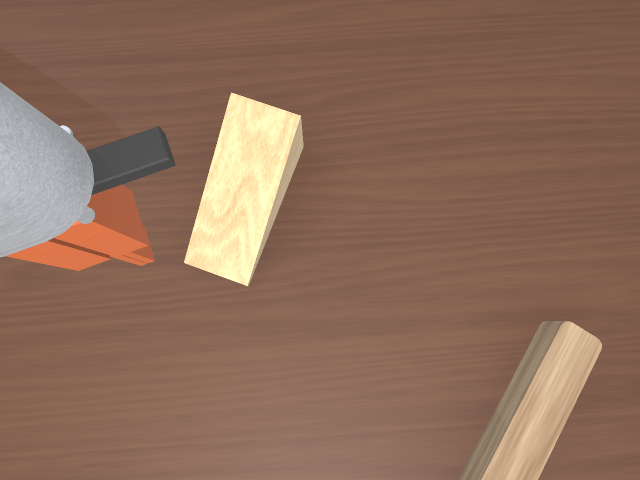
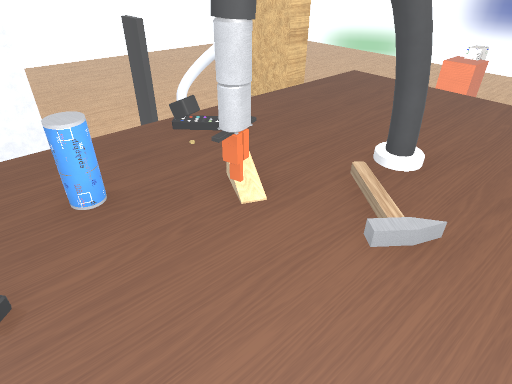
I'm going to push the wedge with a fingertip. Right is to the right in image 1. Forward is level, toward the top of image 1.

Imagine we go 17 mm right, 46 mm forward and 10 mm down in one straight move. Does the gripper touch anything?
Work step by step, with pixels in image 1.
Path of the gripper's tip: (142, 245) to (189, 167)
Height above the table: 46 mm to 36 mm
Nothing is in the way.
Answer: No
